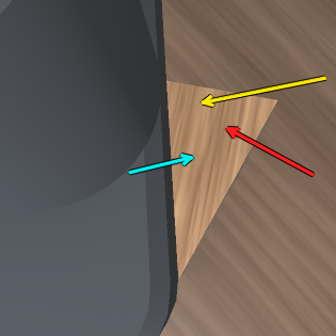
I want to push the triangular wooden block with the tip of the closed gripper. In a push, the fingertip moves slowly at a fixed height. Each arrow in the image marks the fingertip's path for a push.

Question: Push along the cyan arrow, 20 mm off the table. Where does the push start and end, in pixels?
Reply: From [130, 172] to [191, 157]

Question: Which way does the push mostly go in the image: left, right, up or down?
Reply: right

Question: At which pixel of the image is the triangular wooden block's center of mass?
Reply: [204, 155]

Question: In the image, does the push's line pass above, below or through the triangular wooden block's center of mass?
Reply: Through it

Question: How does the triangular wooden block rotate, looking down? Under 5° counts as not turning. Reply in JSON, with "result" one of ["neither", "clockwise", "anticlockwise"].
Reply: {"result": "neither"}
